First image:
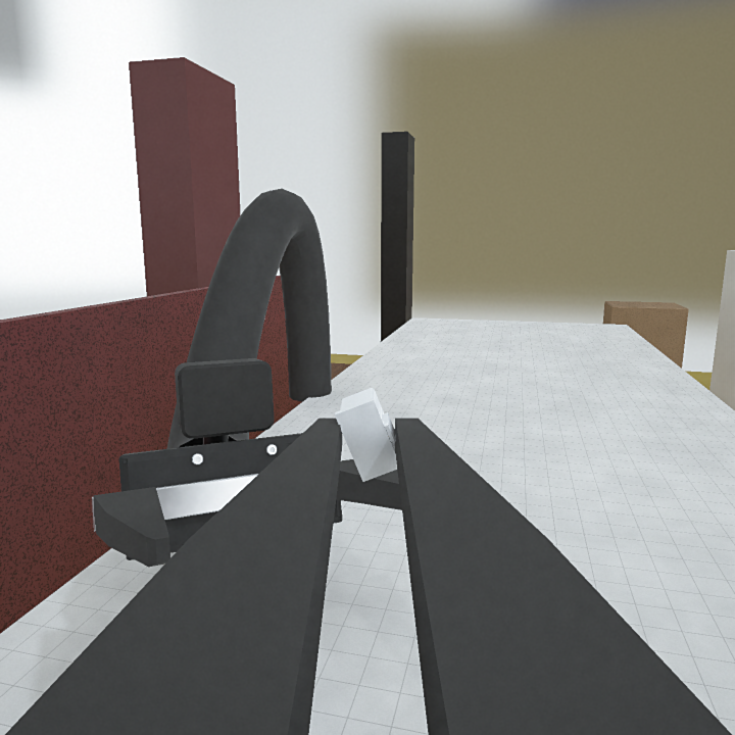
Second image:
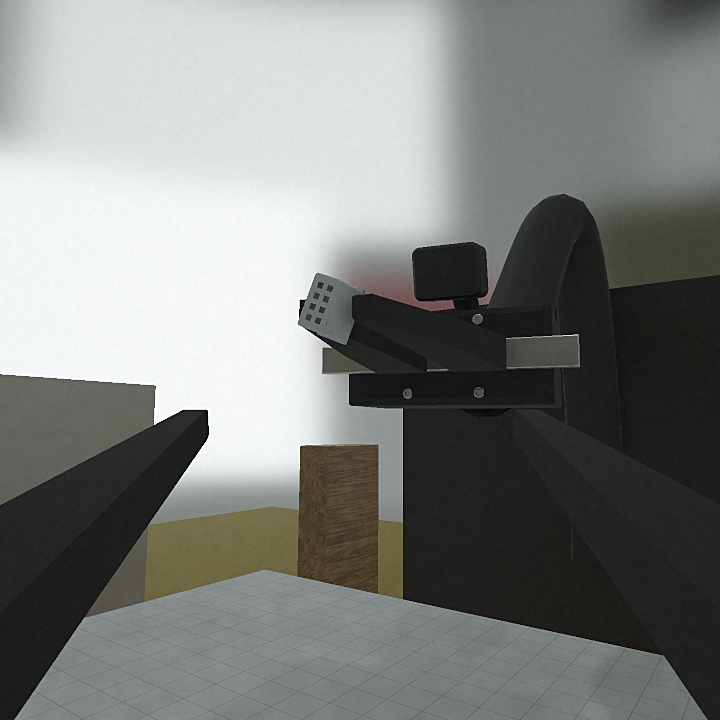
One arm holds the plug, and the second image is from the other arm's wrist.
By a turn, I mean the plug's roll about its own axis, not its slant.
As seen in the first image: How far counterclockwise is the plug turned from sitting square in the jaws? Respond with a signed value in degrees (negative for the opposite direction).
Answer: 22
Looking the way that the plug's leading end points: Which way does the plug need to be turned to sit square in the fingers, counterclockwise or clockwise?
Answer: clockwise
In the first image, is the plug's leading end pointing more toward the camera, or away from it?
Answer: away
